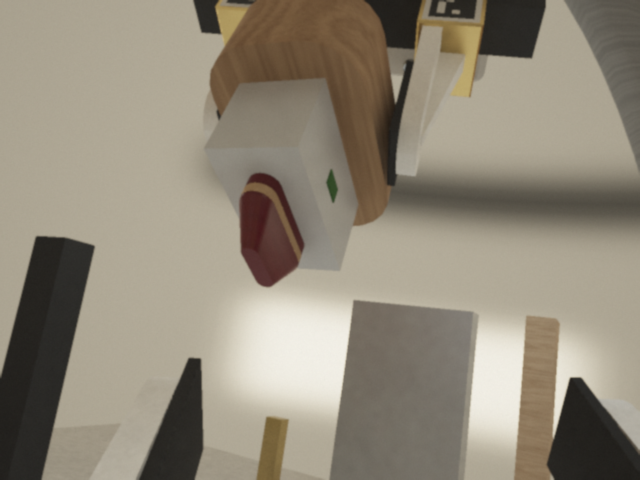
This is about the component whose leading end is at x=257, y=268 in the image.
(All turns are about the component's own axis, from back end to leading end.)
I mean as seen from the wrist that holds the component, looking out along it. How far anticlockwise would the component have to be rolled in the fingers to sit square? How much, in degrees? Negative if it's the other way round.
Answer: 10

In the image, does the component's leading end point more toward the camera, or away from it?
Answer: Toward

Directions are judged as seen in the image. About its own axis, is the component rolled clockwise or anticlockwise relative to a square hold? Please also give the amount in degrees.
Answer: 10 degrees anticlockwise

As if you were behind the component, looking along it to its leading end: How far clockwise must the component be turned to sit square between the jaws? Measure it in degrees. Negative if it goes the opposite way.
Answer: -10
